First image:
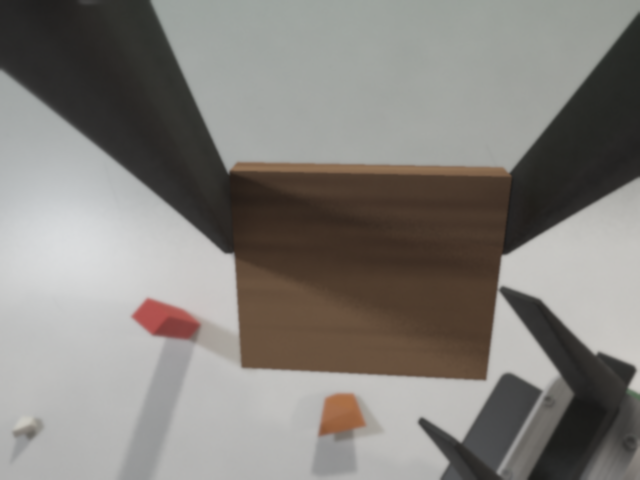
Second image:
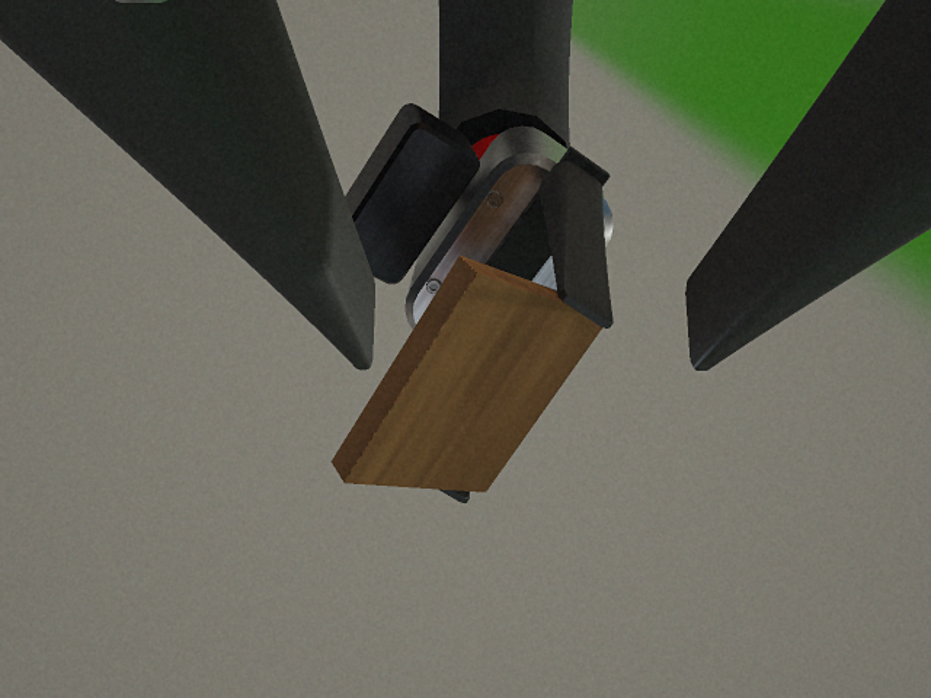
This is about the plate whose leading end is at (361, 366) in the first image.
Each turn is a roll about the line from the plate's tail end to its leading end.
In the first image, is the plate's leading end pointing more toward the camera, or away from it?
away

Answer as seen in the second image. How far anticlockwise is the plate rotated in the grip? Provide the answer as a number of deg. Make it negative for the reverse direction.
4

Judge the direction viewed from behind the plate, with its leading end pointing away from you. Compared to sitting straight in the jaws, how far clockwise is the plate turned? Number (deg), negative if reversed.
4
